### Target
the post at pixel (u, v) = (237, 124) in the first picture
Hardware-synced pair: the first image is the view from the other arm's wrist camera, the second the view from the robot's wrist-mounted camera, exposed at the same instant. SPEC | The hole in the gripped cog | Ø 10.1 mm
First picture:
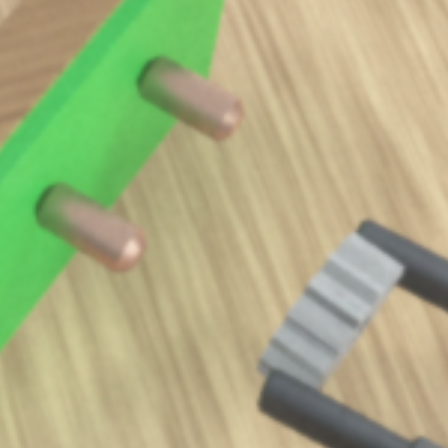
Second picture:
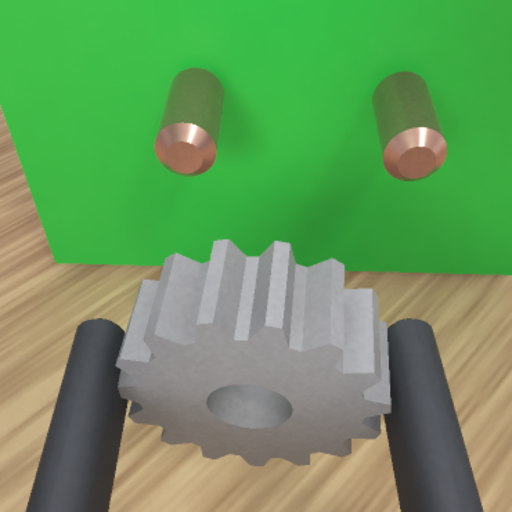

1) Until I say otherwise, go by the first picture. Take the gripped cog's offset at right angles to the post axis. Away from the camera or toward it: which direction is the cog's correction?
Away from the camera.
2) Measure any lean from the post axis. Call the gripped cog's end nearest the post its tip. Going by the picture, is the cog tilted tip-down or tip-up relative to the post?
tip-up
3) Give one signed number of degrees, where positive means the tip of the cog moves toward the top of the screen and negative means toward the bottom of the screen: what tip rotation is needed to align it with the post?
-5
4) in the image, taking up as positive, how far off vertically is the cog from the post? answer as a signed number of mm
-23.0 mm
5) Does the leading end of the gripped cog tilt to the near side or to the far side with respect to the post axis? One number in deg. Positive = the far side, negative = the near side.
-1
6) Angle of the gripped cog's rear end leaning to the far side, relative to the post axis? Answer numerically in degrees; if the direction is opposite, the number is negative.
1
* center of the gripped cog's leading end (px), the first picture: (305,301)
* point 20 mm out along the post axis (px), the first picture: (324,174)
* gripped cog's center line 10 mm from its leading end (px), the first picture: (348,332)
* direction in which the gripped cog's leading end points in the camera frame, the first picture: [-0.79, -0.56, 0.23]
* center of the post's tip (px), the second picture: (416,162)
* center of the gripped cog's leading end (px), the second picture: (259,328)
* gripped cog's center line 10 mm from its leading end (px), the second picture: (250,396)
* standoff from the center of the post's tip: 30.0 mm
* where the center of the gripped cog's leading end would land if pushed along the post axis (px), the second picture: (265,187)
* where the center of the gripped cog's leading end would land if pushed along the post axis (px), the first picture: (172,222)
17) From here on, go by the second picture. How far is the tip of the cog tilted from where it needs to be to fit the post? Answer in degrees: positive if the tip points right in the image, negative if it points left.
+4°
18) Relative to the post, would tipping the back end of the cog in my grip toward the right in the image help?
Yes
